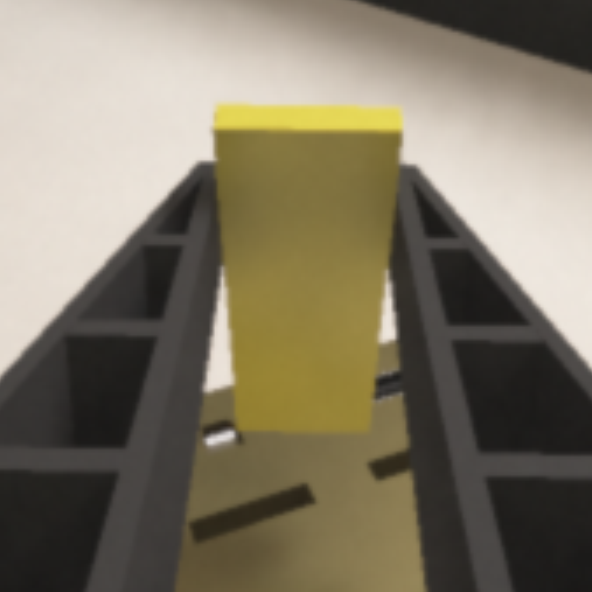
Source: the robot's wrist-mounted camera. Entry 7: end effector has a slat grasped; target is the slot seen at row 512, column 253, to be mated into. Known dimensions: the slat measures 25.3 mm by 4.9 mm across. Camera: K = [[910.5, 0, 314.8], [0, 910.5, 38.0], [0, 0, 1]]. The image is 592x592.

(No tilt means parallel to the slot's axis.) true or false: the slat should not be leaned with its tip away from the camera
true
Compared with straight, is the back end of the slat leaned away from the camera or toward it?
Toward the camera
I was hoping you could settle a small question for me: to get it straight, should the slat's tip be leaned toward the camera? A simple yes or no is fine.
Yes
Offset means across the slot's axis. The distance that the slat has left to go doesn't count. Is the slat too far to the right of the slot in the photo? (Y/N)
Y
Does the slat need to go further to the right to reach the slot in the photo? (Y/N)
N
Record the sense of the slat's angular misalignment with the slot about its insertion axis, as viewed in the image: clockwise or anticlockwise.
clockwise
